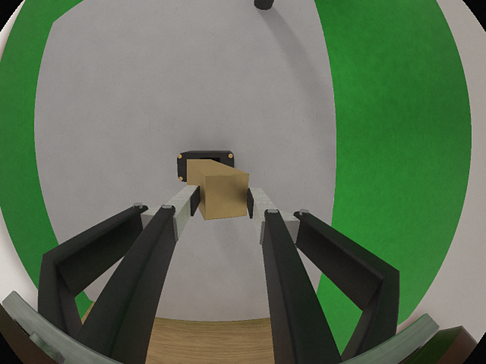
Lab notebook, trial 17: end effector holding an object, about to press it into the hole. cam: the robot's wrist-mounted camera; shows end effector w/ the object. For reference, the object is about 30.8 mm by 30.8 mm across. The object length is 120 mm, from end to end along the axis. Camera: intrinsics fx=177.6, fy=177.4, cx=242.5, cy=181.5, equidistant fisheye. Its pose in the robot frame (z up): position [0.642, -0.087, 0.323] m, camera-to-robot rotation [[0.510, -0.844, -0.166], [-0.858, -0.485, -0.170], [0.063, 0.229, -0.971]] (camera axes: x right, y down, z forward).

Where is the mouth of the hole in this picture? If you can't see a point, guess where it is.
(209, 167)
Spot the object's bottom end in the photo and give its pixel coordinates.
(198, 171)
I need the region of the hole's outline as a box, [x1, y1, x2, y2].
[199, 157, 219, 177]
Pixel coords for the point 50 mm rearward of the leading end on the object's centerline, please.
(205, 178)
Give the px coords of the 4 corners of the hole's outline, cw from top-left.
(199, 157), (219, 157), (219, 177), (200, 177)
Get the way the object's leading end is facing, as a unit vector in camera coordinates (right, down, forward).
[-0.39, -0.20, 0.90]
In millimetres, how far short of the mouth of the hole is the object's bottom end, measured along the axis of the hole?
Hard to tell when looking along the axis: probably 33 to 61 mm. A look from the side would help.
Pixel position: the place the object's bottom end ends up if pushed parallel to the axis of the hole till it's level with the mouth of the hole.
(203, 166)
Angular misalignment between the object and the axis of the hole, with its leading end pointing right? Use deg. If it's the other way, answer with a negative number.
-19.6
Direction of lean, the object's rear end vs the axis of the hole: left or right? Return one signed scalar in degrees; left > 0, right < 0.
-19.6
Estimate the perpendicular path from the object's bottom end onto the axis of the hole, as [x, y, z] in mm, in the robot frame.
[2.4, -9.6, 0.0]
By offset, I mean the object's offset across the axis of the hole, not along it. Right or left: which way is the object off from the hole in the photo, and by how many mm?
Left, 9 mm
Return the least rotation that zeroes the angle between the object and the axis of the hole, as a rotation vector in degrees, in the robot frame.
[-17, -11, 0]
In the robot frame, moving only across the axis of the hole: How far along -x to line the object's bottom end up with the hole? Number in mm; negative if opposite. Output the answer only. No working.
-2
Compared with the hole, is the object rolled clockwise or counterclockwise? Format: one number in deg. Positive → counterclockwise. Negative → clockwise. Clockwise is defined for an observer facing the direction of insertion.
-2.0
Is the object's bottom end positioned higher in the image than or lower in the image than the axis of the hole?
higher
